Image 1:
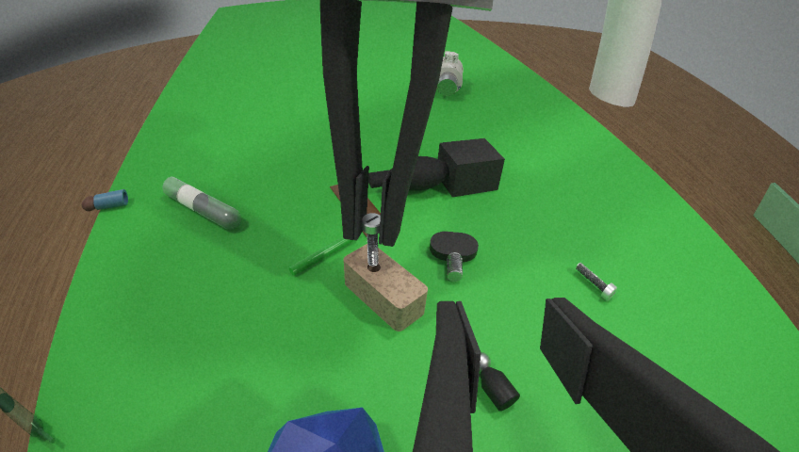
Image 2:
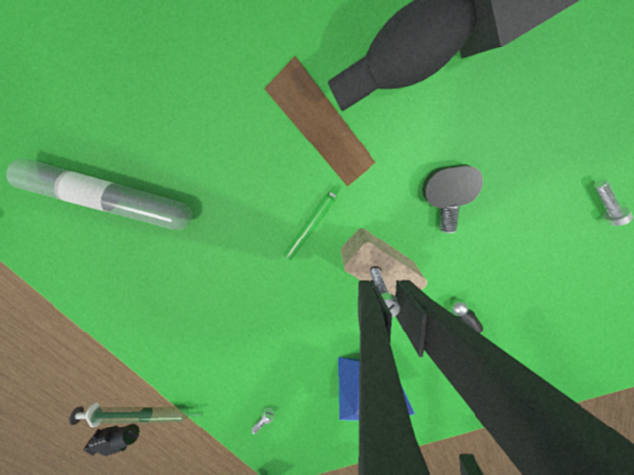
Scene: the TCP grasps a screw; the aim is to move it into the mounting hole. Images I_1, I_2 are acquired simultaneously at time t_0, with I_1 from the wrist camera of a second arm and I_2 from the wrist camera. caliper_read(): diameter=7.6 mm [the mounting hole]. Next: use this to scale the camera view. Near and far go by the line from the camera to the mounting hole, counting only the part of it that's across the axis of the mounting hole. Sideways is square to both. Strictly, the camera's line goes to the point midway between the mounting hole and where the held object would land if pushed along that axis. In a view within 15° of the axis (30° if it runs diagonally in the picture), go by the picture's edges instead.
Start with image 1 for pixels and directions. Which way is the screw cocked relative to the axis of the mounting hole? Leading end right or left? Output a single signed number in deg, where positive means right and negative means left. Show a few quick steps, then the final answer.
Leading end at (373, 262)
30 mm back along its center line: (372, 221)
If it were straight, that would be at (373, 221)
The difference has a component of 1.3 px left
At about 1.94 px/mm, that's 1.3 / 1.94 = 0.7 mm
Its tail end leans asin(0.7 / 30) = 1° that way, so its leading end points right
Final answer: 1
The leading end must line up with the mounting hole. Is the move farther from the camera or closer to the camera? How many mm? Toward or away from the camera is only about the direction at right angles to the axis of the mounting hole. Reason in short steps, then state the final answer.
Image 1: leading end at (373, 262), mounting hole at (373, 267)
Image 2: leading end at (375, 272), mounting hole at (375, 271)
Let g be the gap along the axis, d the offset away from image 1's camera, and s the offset to the right in image 1
s ≈ -0.5 mm
In image 1 it looks 2.7 mm out along the axis: 0.69 g + 0.72 d = 2.7
In image 2 it looks 0.3 mm out along the axis: 0.59 g - 0.79 d + 0.14 s = 0.3
Solving: g = 2.5 mm, d = 1.4 mm
Final answer: closer, 1.4 mm
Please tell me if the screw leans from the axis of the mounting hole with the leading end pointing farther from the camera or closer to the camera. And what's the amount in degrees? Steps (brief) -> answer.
If it were straight, the screw would be seen about 45° from end-on
It's seen about 45° from end-on
Its tail end leans 45 - 45 = 0°
Final answer: 0 degrees
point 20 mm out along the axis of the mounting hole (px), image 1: (374, 241)
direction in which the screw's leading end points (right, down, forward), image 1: [-0.03, 0.76, 0.65]
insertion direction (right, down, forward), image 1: [-0.05, 0.75, 0.66]
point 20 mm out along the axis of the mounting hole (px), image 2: (384, 293)
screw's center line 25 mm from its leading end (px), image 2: (385, 300)
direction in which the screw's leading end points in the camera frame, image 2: [-0.01, -0.44, 0.90]
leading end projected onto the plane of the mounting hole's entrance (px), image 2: (374, 269)
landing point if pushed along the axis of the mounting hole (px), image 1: (373, 265)
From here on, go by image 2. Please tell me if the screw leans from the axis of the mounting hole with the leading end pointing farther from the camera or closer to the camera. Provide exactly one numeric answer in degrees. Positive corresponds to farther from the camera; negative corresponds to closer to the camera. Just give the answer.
1
